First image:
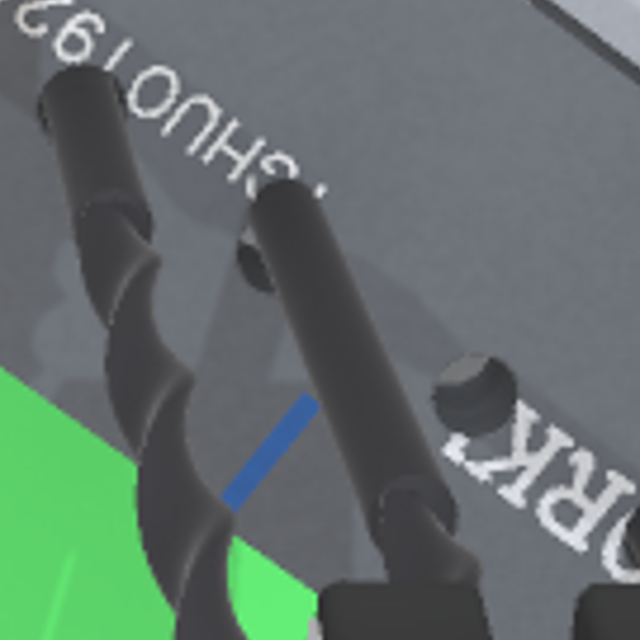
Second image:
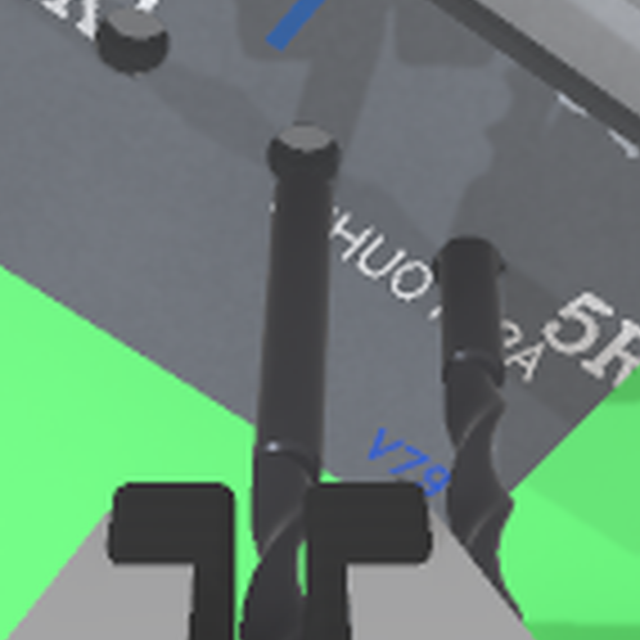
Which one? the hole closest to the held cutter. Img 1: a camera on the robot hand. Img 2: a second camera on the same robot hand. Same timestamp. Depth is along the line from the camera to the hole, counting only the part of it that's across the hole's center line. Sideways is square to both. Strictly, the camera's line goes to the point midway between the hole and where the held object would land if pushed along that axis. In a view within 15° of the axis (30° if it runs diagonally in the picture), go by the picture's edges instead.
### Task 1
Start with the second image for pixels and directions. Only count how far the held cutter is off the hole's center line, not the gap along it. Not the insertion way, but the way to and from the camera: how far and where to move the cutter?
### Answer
2.5 mm closer to the camera
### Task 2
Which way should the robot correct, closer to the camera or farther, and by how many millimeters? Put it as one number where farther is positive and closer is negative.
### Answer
-2.5 mm
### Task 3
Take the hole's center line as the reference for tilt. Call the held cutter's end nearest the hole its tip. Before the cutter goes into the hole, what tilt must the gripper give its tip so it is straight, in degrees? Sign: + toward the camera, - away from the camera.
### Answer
-2.1°
